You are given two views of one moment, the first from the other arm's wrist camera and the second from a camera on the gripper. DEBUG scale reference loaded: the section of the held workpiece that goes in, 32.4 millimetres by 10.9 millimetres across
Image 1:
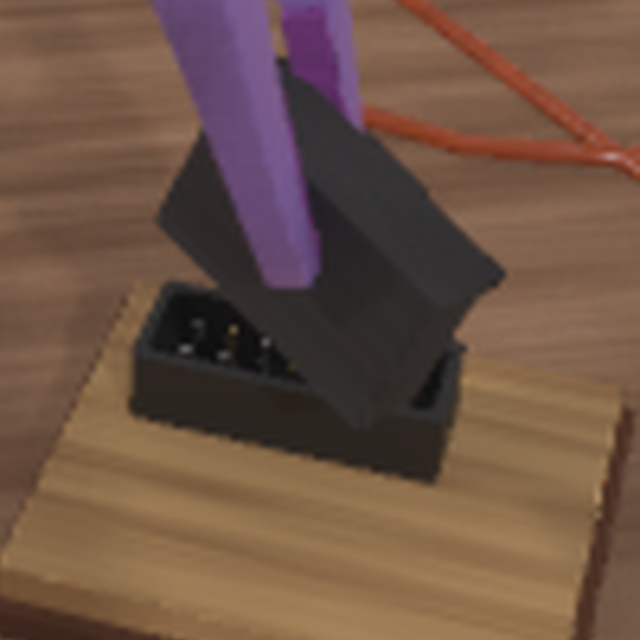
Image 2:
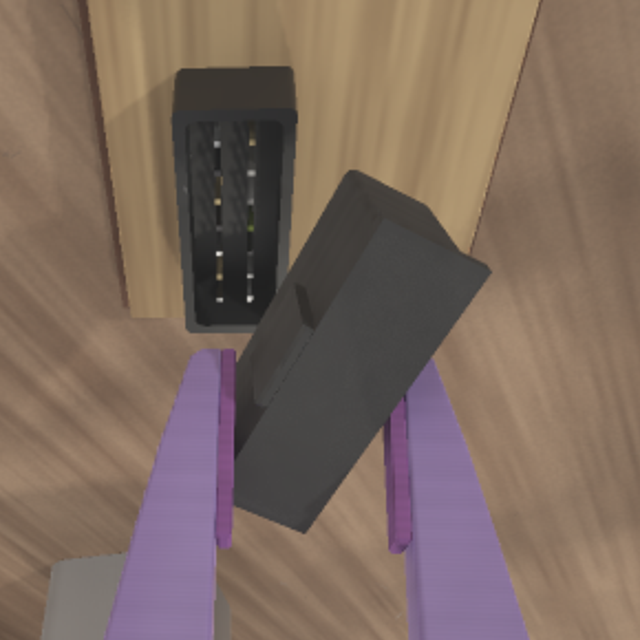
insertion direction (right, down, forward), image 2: [0.04, -0.78, 0.62]
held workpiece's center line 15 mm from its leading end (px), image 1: (337, 212)
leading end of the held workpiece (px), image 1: (282, 307)
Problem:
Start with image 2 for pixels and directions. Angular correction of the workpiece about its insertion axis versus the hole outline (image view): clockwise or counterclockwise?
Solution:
counterclockwise
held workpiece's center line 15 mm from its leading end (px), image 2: (333, 368)
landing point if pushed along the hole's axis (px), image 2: (311, 236)
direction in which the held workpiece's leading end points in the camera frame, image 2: [0.02, -0.53, 0.85]
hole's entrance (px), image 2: (234, 235)
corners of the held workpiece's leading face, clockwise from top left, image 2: (349, 165), (433, 208), (291, 429), (216, 397)
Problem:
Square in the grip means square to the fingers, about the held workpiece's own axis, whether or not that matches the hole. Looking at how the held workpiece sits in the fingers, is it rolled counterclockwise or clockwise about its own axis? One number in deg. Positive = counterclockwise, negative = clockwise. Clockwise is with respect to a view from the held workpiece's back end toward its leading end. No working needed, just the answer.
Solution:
-27
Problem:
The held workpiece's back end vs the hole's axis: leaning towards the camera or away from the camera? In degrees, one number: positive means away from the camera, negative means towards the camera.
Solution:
-20
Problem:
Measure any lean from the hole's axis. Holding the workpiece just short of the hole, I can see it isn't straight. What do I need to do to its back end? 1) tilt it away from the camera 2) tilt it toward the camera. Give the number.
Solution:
1
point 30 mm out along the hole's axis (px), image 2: (233, 415)
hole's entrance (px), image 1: (299, 348)
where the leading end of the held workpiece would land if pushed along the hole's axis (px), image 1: (275, 403)
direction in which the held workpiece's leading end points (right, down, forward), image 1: [-0.35, 0.74, 0.58]
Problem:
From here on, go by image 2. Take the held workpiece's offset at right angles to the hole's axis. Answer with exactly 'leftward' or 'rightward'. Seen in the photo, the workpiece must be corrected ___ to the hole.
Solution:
leftward
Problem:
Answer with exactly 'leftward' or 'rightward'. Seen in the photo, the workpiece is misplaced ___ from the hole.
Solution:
rightward
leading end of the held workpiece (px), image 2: (317, 309)
